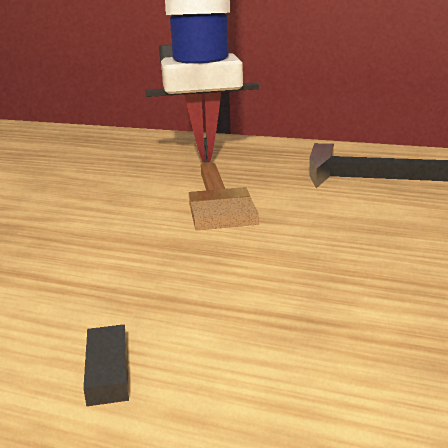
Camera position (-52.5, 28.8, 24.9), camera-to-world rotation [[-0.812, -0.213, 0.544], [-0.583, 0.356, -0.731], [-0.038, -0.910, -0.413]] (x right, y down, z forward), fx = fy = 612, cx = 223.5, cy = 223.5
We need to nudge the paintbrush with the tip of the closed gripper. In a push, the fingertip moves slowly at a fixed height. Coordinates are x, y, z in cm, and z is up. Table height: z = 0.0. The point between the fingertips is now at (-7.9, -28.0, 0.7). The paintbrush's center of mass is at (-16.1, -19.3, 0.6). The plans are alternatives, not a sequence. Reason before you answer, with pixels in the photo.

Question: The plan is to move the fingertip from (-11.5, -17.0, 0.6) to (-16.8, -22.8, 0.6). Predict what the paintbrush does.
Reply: Center of mass: (218, 198)
Path: (171, 197) to (242, 188)
Looking along the push, its line passes 1.8 cm left of the center of mass.
Pushing on the left turns it clockwise.
Answer: It slides, and turns clockwise by about 35° (seen from above).

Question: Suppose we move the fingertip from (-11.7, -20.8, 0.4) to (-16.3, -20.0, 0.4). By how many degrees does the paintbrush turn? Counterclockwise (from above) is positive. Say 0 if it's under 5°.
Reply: Center of mass: (218, 198)
Path: (194, 188) to (224, 197)
Looking along the push, its line passes 0.8 cm left of the center of mass.
Pushing on the left turns it clockwise.
Answer: -16

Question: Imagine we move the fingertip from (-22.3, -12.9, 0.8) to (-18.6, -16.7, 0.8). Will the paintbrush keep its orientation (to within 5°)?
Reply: Center of mass: (218, 198)
Path: (230, 231) to (223, 209)
The line of the push goes through the center of mass.
That leaves almost no lever to turn it.
Answer: Yes.

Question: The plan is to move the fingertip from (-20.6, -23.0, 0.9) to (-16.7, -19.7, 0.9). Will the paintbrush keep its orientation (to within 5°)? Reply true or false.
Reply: Center of mass: (218, 198)
Path: (272, 192) to (225, 195)
Looking along the push, its line passes 0.1 cm left of the center of mass.
That leaves almost no lever to turn it.
Answer: true

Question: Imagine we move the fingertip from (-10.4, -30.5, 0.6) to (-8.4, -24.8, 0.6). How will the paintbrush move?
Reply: Center of mass: (218, 198)
Path: (234, 160) to (192, 171)
Looking along the push, its line passes 9.1 cm right of the center of mass.
Pushing on the right turns it counterclockwise.
Answer: It slides, and turns counterclockwise by about 10° (seen from above).

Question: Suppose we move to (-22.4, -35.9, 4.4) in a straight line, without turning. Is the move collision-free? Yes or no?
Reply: Path of the gripper's tip: (206, 161) to (343, 132)
Height above the table: 0.7 cm to 4.4 cm
Nothing is in the way.
Answer: Yes
